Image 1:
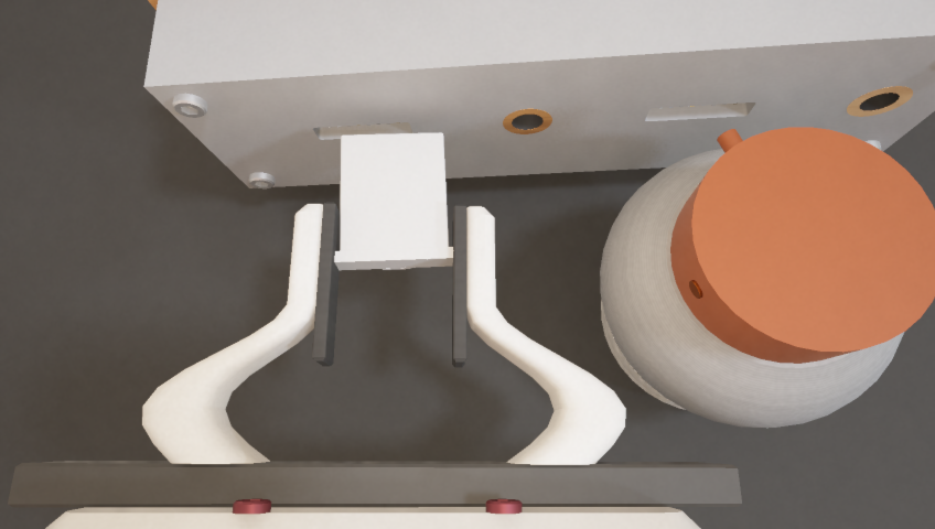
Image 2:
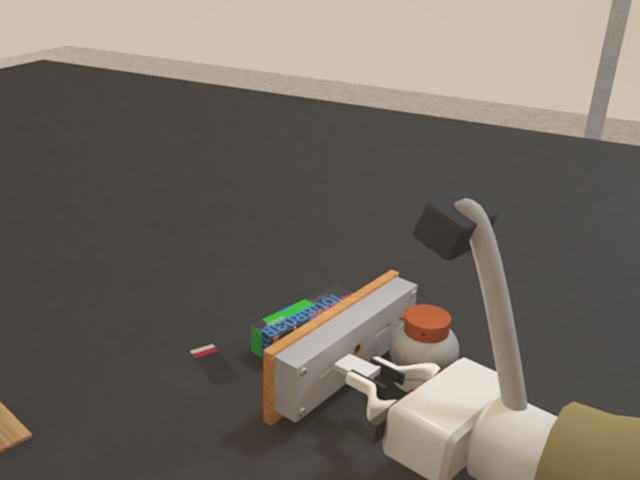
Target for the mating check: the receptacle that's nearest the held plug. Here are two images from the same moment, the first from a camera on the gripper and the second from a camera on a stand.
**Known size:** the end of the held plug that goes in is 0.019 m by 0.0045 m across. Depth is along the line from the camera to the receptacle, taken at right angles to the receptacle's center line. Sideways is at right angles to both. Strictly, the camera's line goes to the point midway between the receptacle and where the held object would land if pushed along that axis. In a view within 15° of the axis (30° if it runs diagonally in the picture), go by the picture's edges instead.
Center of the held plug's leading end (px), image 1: (392, 138)
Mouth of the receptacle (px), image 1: (363, 131)
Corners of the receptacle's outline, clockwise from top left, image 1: (311, 127), (409, 122), (413, 134), (319, 139)
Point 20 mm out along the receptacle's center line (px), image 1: (359, 225)
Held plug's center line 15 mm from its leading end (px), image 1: (394, 212)
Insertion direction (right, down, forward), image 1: [-0.01, -0.96, 0.30]
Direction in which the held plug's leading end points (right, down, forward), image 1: [-0.05, -0.95, 0.30]
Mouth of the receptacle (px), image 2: (329, 369)
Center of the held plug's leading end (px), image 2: (341, 361)
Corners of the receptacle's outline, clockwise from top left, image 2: (320, 372), (338, 359), (337, 365), (320, 378)
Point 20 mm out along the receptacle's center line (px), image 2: (352, 381)
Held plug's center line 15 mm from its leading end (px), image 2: (359, 370)
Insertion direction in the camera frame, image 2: [-0.78, -0.30, 0.55]
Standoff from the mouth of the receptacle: 4.7 mm
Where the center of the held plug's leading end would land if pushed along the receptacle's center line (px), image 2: (335, 358)
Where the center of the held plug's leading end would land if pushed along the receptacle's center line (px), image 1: (393, 116)
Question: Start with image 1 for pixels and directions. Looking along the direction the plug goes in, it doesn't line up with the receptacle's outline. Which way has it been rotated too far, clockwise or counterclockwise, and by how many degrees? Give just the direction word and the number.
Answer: clockwise 7.2
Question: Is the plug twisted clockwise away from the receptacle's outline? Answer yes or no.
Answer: Yes
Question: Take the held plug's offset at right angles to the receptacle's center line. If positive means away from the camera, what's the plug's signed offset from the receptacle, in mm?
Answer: -6.3 mm
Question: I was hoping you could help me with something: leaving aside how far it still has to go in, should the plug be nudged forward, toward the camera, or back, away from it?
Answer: back
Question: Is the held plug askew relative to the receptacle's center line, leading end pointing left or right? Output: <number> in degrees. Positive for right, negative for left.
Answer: -2.1
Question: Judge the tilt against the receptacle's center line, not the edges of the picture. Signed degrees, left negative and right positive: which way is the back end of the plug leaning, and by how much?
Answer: +2.1°
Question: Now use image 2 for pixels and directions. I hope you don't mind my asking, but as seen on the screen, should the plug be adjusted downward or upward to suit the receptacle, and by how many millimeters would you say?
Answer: Downward, 8.3 mm
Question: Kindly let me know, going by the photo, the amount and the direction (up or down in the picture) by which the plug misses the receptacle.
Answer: Up, 8.3 mm
